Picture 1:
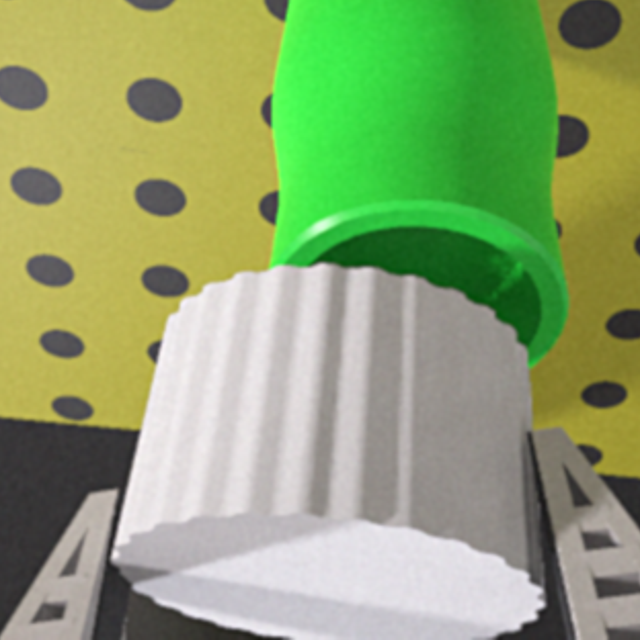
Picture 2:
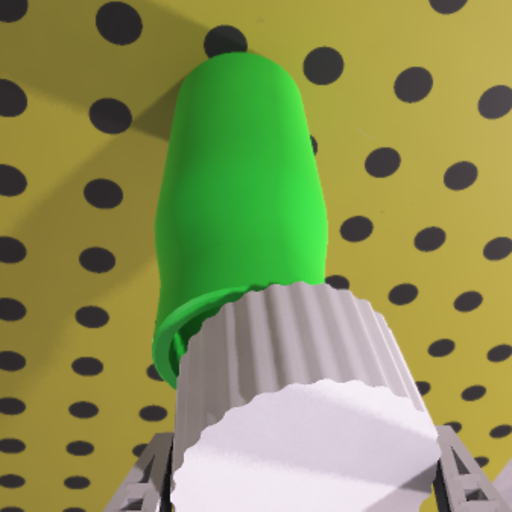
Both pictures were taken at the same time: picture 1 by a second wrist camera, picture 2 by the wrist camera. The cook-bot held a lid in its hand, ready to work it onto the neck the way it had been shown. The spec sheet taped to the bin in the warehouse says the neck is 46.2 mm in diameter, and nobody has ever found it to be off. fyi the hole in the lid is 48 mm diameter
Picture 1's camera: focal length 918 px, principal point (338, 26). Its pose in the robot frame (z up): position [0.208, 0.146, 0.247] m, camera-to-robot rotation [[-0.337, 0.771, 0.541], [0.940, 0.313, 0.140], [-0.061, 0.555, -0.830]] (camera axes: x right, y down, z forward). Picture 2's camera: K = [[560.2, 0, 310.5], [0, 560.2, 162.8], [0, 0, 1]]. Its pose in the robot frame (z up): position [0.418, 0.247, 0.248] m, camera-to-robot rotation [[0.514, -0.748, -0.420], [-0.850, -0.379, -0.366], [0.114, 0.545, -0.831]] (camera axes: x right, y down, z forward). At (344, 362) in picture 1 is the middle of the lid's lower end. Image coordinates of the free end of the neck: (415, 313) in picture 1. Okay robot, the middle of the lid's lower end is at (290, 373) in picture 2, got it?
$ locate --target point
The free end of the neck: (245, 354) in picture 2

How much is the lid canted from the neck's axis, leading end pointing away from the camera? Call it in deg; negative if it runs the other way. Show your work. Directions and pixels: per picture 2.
If it were straight, the lid would be seen about 54° from end-on
It's seen about 44° from end-on
Its back end leans 54 - 44 = 10° closer to the camera, so its leading end points farther from the camera
Answer: 10

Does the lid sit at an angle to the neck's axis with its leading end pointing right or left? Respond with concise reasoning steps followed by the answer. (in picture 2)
Leading end at (290, 373)
20 mm back along its center line: (303, 442)
If it were straight, that would be at (297, 453)
The difference has a component of 5.3 px right
At about 4.7 px/mm, that's 5.3 / 4.7 = 1.1 mm
Its back end leans asin(1.1 / 20) = 3° that way, so its leading end points left
Answer: left

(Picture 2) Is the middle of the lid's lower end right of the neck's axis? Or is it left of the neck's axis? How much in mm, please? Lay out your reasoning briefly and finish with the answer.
Leading end at (290, 373), neck at (245, 354)
Gap along the axis ≈ 7.3 mm
Pushed straight on, it lands at (287, 349)
Its miss has a component of 42.8 px right
Scale that way ≈ 3.96 px/mm
Offset = 42.8 / 3.96 = 10.8 mm
Answer: right, 10.8 mm
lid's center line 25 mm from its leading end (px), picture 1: (329, 547)
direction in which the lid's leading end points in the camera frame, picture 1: [0.08, -0.69, 0.72]
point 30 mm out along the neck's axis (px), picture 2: (247, 473)
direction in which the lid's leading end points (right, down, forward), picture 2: [-0.17, -0.39, 0.90]
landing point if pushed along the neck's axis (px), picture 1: (347, 321)

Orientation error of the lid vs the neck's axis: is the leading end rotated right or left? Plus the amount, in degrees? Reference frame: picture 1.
right, 1°

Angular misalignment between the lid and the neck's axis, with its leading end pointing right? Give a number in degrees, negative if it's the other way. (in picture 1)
1
